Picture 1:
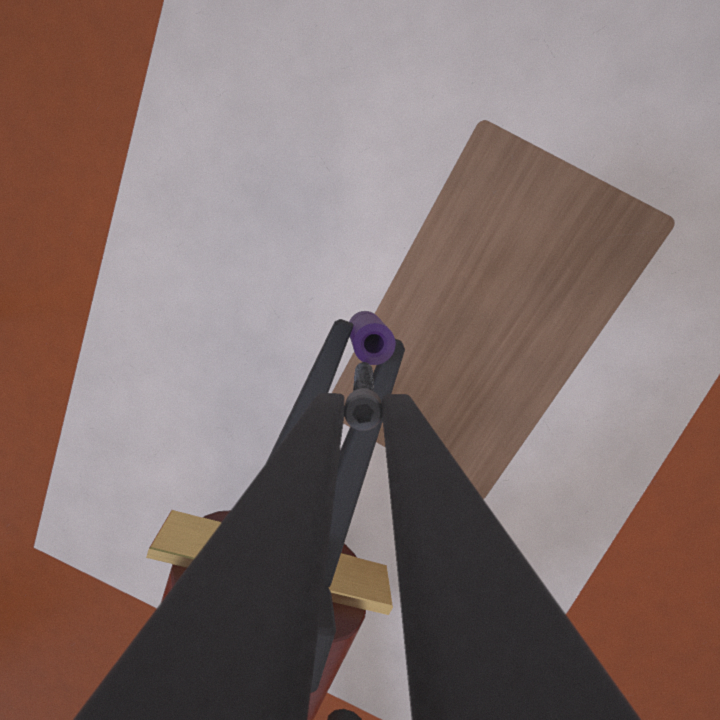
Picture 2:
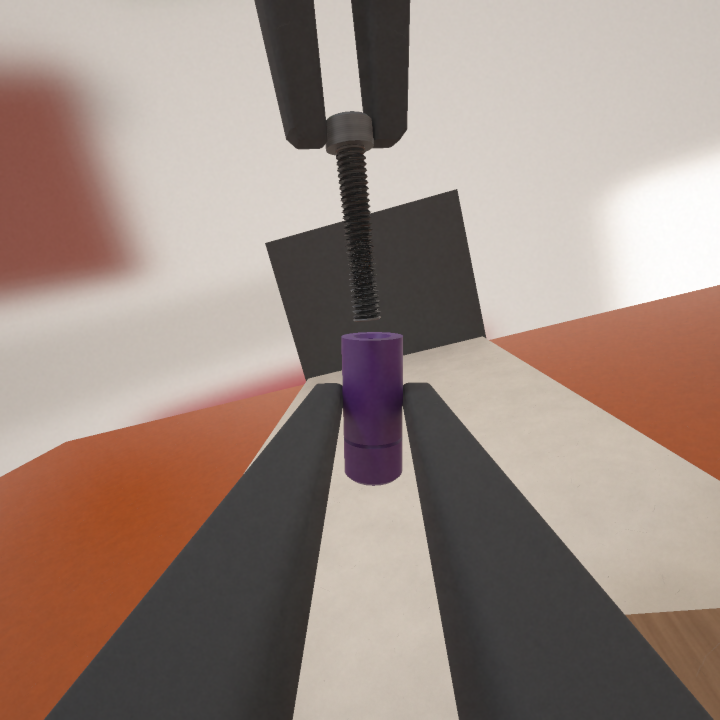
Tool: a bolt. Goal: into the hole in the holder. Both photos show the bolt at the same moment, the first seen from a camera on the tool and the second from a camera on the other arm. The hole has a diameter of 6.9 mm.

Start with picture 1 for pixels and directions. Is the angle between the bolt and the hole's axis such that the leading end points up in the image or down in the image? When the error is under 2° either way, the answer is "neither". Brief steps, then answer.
Leading end at (363, 370)
30 mm back along its center line: (363, 401)
If it were straight, that would be at (374, 401)
The difference has a component of 0.1 px up in the image
At about 3.65 px/mm, that's 0.1 / 3.65 = 0.0 mm
Its back end leans asin(0.0 / 30) = 0° that way
Answer: neither

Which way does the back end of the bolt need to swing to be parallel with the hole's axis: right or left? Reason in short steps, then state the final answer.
Leading end at (363, 370)
30 mm back along its center line: (363, 401)
If it were straight, that would be at (374, 401)
The difference has a component of 11.0 px left
At about 3.85 px/mm, that's 11.0 / 3.85 = 2.9 mm
Its back end leans asin(2.9 / 30) = 6° that way, so its leading end points right
Answer: Right

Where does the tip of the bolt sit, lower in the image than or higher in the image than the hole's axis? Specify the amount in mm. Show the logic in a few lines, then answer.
Leading end at (363, 370), hole at (374, 344)
Gap along the axis ≈ 4.6 mm
Pushed straight in, it lands at (362, 366)
Its miss has a component of 22.0 px down in the image
Scale that way ≈ 2.84 px/mm
Offset = 22.0 / 2.84 = 7.7 mm
Answer: Lower, 7.7 mm

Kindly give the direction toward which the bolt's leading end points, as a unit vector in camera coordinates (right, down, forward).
[0.01, -0.24, 0.97]

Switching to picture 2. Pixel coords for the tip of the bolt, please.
(367, 319)

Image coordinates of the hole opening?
(372, 336)

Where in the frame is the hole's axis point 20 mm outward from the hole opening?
(371, 248)

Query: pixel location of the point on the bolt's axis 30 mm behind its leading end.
(351, 166)

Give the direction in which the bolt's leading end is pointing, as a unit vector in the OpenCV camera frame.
[0.10, 0.97, 0.22]

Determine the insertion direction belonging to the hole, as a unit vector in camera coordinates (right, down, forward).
[0.01, 0.98, 0.19]

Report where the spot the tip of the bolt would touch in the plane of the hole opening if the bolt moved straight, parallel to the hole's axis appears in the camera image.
(367, 341)

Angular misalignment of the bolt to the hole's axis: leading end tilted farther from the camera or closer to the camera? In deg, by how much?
Farther, 2°

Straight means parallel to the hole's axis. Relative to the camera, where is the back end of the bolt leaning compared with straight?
Toward the camera
